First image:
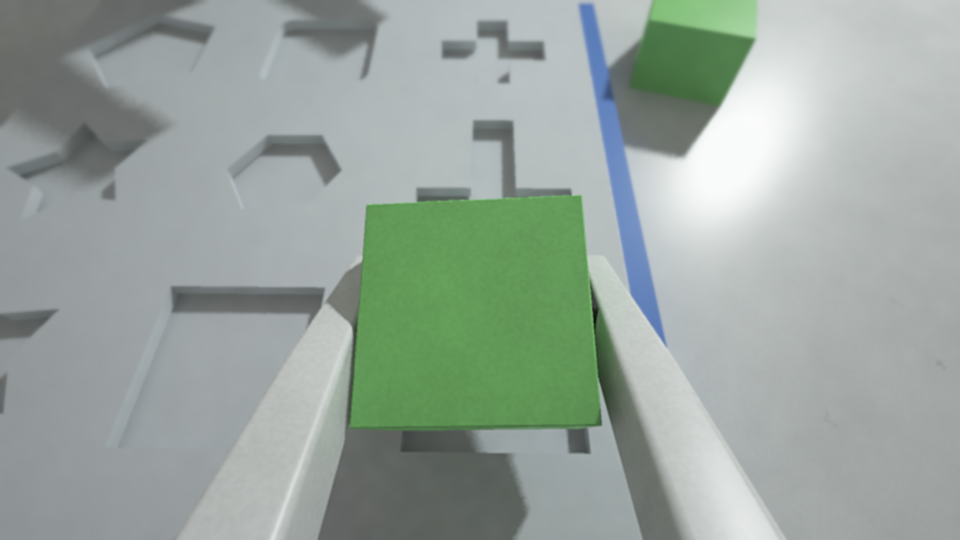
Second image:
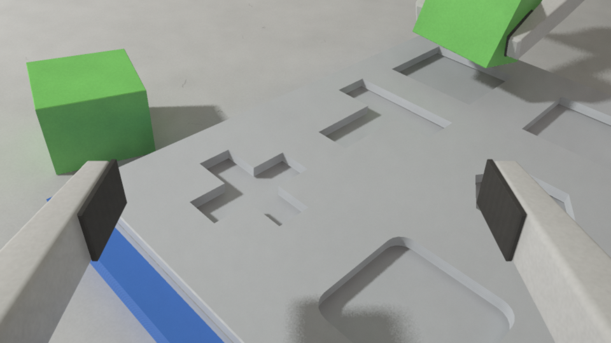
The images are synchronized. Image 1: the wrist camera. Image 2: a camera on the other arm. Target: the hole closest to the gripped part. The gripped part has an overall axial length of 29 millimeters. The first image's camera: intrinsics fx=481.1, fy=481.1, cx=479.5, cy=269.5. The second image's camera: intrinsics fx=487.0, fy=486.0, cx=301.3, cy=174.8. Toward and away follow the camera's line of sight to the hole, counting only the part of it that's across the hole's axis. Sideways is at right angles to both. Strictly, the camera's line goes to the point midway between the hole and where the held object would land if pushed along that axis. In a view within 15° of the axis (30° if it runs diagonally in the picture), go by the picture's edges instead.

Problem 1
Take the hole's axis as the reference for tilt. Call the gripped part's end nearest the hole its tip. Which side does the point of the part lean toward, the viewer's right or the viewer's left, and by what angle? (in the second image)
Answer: The viewer's left, 9°
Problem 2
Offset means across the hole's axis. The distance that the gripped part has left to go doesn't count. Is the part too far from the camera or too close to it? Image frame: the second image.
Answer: Too close to the camera, by 1.0 mm.
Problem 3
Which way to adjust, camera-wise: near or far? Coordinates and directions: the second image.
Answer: Far.
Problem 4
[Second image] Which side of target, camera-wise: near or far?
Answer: Near.
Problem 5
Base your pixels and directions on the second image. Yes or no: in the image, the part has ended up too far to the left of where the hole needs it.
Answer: No
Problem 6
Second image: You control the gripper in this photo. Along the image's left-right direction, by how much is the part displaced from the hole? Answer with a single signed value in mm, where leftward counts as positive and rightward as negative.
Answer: -2.3 mm
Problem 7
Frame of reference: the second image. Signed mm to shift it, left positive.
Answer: 2.3 mm
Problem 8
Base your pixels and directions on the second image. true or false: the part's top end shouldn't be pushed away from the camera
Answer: true
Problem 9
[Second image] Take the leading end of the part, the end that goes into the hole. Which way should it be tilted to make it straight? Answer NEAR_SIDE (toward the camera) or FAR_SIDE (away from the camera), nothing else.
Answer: FAR_SIDE
